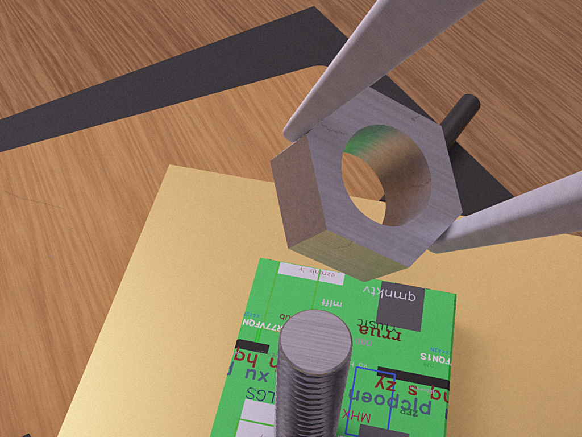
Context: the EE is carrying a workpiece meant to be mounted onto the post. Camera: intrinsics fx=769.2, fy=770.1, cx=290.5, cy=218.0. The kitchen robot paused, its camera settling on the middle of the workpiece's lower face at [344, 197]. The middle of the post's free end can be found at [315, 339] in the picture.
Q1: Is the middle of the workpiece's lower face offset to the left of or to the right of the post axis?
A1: Right
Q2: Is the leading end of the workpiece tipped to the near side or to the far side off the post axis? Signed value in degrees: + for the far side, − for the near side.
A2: 20
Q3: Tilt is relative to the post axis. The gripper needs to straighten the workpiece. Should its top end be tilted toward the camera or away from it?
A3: away
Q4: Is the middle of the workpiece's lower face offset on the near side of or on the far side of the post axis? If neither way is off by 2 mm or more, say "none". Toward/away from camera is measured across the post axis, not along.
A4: Far side
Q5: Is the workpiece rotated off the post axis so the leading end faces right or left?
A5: Left
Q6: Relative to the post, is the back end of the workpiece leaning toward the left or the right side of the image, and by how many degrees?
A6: Toward the right side, 27 degrees
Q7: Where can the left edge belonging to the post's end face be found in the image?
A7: [281, 334]
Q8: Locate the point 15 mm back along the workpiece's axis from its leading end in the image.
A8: [382, 177]
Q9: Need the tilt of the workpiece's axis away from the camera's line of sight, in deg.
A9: 34 degrees
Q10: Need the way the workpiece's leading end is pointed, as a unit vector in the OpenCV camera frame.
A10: [-0.43, 0.24, 0.87]
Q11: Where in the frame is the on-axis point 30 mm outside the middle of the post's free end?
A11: [323, 273]
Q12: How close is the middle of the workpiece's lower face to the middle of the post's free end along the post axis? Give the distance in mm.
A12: 49.6 mm
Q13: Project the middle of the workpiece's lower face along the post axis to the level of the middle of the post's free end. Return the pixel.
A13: [327, 319]
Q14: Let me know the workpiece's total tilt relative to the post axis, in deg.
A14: 33 degrees
